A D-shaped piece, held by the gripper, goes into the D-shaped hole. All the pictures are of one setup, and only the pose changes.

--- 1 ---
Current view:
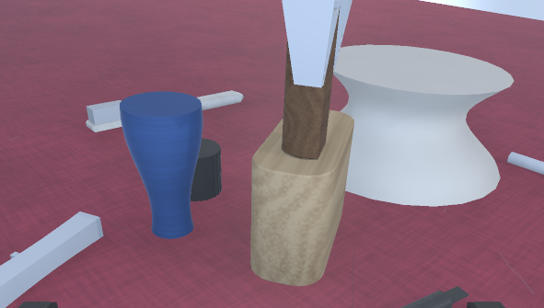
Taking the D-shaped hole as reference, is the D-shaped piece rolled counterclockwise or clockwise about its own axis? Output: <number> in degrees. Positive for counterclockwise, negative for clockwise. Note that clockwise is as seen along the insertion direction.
0
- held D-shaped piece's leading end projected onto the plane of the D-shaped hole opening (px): [307, 148]
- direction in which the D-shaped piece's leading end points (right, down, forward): [-0.06, 0.84, 0.53]

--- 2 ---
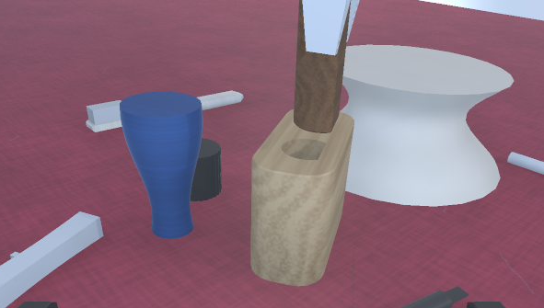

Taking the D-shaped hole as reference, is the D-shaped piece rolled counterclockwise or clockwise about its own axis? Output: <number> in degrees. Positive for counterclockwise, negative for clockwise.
0
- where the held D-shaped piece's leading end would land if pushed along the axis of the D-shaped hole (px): [317, 150]
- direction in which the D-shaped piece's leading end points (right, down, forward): [-0.04, 0.83, 0.56]

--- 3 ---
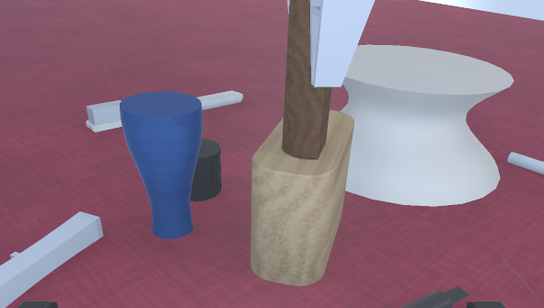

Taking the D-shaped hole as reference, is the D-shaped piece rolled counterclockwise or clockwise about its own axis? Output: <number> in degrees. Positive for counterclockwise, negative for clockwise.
0
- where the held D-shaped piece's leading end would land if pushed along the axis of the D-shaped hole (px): [307, 148]
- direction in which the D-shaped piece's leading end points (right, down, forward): [-0.06, 0.84, 0.54]

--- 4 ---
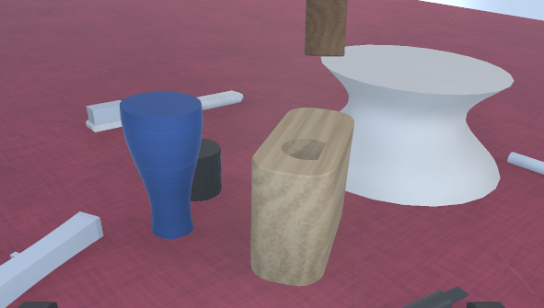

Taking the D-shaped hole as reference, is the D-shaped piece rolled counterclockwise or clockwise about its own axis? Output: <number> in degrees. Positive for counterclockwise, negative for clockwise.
11
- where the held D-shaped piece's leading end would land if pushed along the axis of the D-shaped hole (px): [322, 123]
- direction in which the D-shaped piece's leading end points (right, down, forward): [-0.02, 0.93, 0.36]

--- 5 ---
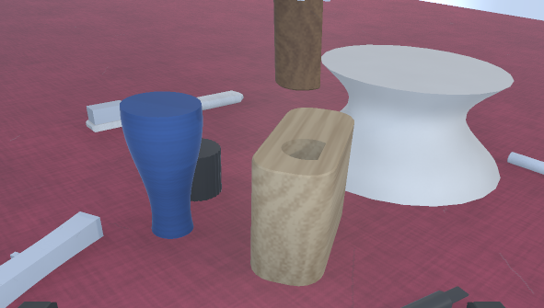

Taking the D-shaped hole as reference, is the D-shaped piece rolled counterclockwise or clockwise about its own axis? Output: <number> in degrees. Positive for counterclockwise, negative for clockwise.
17
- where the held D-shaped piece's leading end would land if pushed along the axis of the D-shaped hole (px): [298, 142]
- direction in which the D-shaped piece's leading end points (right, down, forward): [0.00, 0.81, 0.59]

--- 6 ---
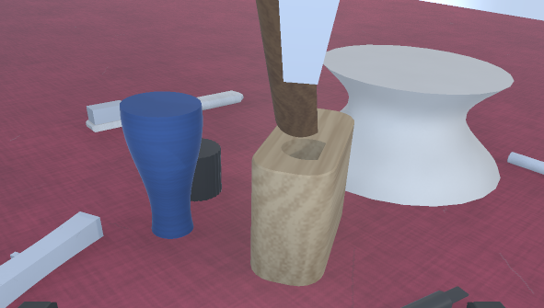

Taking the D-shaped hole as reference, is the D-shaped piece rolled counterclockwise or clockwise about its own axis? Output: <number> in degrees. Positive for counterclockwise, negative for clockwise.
14
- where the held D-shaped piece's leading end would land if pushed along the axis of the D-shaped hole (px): [299, 148]
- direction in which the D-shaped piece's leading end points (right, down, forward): [0.07, 0.44, 0.89]

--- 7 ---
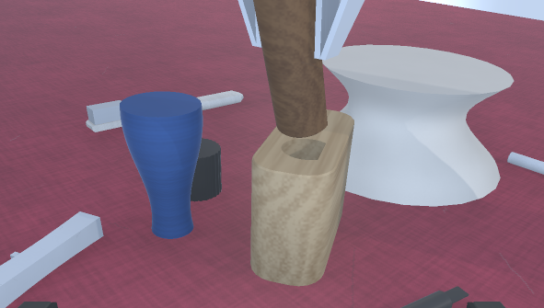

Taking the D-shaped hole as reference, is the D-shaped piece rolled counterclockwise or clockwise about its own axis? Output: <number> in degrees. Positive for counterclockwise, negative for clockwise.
44
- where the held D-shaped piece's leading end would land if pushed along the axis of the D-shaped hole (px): [300, 149]
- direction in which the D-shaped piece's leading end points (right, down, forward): [0.13, 0.66, 0.74]

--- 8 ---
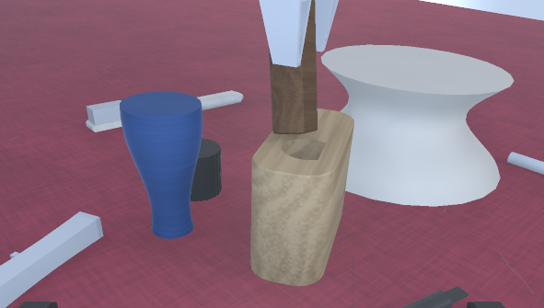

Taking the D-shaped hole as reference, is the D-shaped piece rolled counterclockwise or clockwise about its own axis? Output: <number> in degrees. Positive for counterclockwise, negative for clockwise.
-7
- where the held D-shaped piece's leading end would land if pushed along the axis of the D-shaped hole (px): [297, 139]
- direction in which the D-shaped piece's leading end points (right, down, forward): [0.04, 0.97, 0.26]
